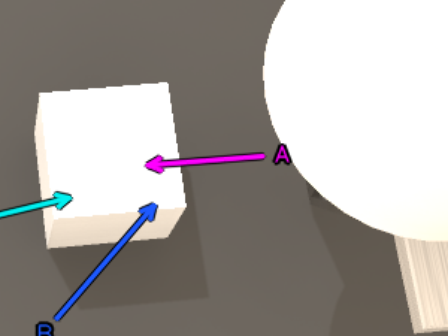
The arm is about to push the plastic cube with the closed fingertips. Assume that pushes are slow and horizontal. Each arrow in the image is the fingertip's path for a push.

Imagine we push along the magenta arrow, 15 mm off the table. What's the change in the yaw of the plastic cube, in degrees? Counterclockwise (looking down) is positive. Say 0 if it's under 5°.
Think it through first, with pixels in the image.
The push goes from [262, 156] to [148, 165].
In the image, it goes mostly left.
The center of mass is at [105, 167].
The push's line passes through the center of mass.
Pushing left, through the center of mass, slides it with almost no turn.
Answer: 0
